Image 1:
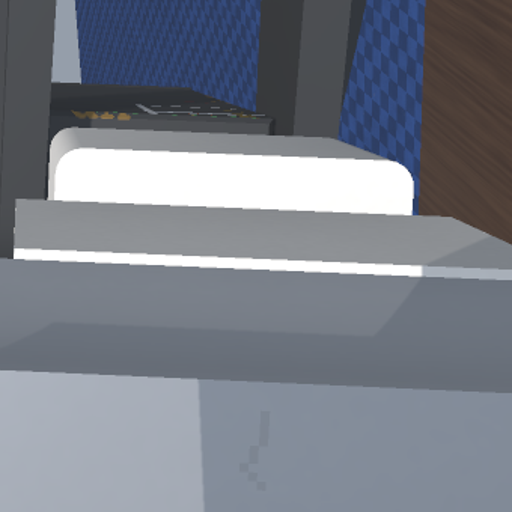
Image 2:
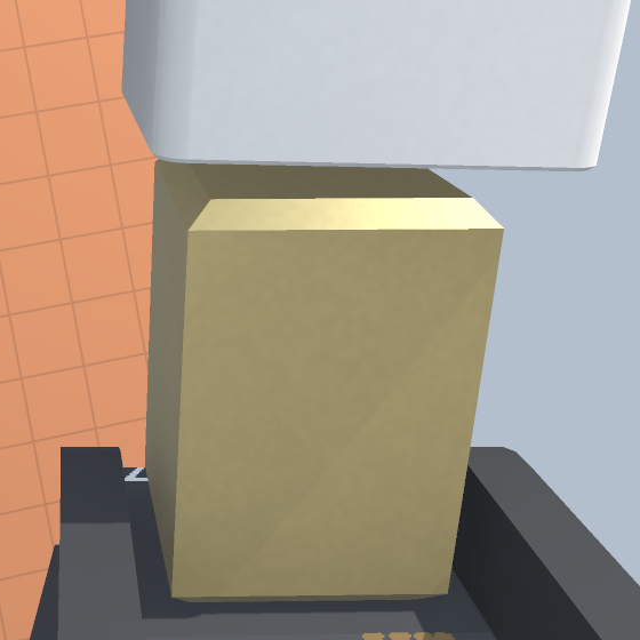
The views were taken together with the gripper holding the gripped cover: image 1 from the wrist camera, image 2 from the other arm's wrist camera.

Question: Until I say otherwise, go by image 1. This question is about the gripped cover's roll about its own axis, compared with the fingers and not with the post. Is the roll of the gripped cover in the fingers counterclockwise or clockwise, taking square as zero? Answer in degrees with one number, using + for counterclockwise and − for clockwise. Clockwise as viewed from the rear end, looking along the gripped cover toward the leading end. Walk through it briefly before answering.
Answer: Across its leading end, its midline runs from [44, 273] to [341, 285]
Square in the fingers, that would run from [44, 273] to [341, 285]
So it's rolled about 0°
Answer: 0

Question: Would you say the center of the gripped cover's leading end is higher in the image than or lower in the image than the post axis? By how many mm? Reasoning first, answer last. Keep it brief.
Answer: Leading end at [192, 279], post at [194, 277]
Gap along the axis ≈ 3.2 mm
Pushed straight on, it lands at [187, 273]
Its miss has a component of 3.9 px up in the image
Scale that way ≈ 10.37 px/mm
Offset = 3.9 / 10.37 = 0.4 mm
Answer: higher, 0.4 mm

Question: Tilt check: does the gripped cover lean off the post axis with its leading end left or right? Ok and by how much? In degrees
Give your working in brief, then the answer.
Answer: Leading end at [192, 279]
50 mm back along its center line: [295, 436]
If it were straight, that would be at [318, 438]
The difference has a component of 23.4 px left
At about 17.29 px/mm, that's 23.4 / 17.29 = 1.4 mm
Its rear end leans asin(1.4 / 50) = 2° that way, so its leading end points right
Answer: right, 2 degrees

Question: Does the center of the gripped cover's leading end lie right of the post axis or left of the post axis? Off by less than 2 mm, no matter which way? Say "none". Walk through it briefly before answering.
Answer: Leading end at [192, 279], post at [194, 277]
Gap along the axis ≈ 3.2 mm
Pushed straight on, it lands at [187, 273]
Its miss has a component of 6.7 px left
Scale that way ≈ 10.51 px/mm
Offset = 6.7 / 10.51 = 0.6 mm
Answer: none

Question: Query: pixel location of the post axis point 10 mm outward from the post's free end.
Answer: [210, 297]

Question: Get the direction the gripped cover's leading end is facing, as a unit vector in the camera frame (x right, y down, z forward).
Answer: [0.03, -0.09, 1.00]

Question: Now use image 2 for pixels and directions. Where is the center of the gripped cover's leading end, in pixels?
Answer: [324, 125]

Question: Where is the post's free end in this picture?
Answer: [310, 169]

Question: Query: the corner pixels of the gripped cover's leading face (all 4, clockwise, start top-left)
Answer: [119, 91], [445, 98], [608, 173], [153, 163]

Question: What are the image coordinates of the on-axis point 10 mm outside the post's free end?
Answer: [322, 27]

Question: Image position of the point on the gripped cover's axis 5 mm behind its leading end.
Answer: [332, 54]

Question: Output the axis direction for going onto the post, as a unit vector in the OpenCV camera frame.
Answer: [0.00, 0.93, 0.36]

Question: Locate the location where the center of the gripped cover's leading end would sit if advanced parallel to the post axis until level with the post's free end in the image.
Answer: [320, 170]
